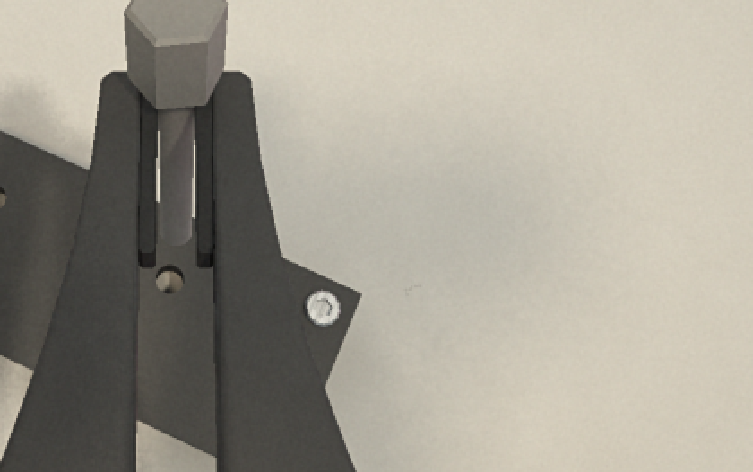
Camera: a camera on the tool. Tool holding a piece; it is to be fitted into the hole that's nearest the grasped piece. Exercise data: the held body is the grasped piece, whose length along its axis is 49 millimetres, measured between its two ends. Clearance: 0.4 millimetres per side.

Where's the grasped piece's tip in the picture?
(176, 232)
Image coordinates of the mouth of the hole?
(169, 279)
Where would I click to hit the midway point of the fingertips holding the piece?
(176, 80)
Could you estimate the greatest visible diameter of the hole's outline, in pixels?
29 px
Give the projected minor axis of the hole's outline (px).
28 px
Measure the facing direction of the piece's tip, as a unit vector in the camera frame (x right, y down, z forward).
[0.00, 0.56, 0.83]
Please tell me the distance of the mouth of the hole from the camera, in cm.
20.8 cm
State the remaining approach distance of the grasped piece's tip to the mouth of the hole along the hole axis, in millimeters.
Can't tell exactly from nearly end-on: about 41 to 63 mm. A side view would help.
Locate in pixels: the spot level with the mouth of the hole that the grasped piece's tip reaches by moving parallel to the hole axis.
(169, 292)
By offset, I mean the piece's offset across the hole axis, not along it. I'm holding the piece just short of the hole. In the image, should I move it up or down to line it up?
up
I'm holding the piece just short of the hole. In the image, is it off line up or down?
down
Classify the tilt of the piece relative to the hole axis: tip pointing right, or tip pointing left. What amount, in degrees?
Right, 1°
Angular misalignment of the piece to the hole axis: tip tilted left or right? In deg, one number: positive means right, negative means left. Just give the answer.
1
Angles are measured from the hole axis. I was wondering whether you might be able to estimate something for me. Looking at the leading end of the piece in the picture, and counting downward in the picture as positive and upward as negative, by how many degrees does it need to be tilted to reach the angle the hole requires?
-15°
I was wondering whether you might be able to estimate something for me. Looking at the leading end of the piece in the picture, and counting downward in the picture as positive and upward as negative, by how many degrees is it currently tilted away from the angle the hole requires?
+15°
